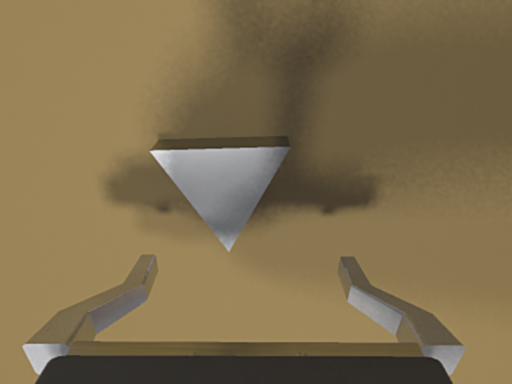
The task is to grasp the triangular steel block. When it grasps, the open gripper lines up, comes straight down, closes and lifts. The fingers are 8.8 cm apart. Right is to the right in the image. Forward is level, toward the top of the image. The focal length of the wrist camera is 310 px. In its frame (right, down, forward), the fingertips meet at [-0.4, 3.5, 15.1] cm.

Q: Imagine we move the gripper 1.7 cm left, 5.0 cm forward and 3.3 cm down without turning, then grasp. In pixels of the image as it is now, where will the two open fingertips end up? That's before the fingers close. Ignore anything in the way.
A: [125, 140] and [301, 143]

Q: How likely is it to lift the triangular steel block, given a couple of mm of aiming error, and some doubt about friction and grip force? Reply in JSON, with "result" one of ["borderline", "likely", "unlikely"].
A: {"result": "likely"}
